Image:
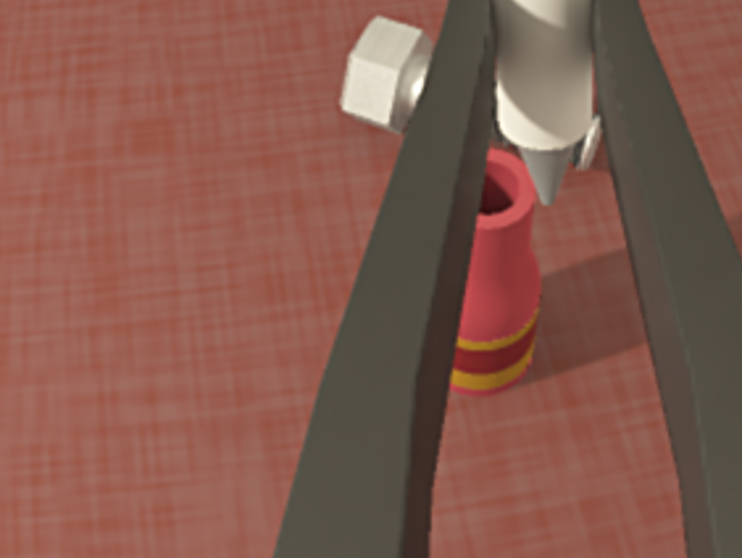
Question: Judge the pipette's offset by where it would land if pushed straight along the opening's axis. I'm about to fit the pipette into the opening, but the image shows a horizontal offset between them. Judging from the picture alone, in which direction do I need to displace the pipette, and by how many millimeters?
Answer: Left, 11.0 mm.
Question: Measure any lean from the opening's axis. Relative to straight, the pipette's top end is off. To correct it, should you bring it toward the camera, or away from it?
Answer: toward
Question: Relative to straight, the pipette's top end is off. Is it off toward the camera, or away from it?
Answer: away
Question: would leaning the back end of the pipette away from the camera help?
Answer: no
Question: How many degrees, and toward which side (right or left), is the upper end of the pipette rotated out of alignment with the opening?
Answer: 6° to the left
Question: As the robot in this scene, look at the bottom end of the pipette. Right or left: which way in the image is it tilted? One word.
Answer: right
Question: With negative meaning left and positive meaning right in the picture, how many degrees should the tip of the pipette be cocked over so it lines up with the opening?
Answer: -6°
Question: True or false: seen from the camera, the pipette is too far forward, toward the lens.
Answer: True
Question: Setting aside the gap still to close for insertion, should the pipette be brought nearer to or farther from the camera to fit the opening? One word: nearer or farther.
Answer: farther
